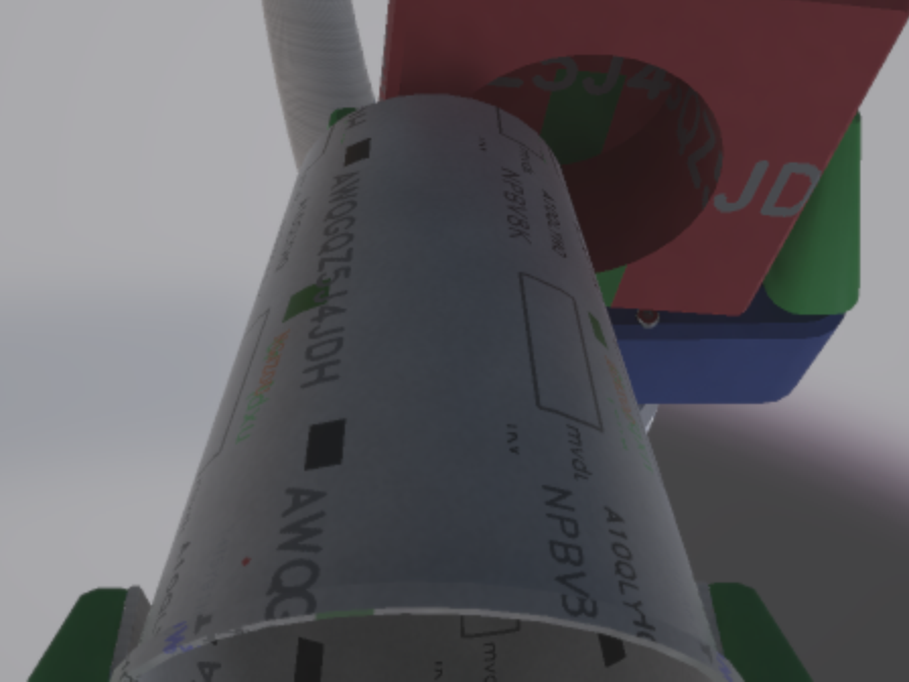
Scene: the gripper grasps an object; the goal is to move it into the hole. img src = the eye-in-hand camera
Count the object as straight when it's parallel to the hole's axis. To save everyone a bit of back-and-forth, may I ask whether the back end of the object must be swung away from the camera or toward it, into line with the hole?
Away
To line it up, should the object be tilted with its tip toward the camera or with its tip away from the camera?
Tilt it 2° with its tip toward the camera.
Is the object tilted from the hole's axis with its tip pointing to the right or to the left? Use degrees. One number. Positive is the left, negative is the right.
-1
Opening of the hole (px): (572,178)
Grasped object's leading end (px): (430,205)
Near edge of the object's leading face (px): (410,95)
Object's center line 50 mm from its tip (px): (428,469)
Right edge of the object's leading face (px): (565,192)
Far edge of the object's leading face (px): (446,296)
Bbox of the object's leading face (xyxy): [296, 94, 565, 297]
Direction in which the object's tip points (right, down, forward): [0.01, -0.65, 0.76]
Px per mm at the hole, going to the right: 5.8
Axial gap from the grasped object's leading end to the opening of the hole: 6.4 mm
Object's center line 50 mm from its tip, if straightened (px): (435,476)
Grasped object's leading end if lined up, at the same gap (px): (577,203)
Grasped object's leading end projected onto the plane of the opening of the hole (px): (429,180)
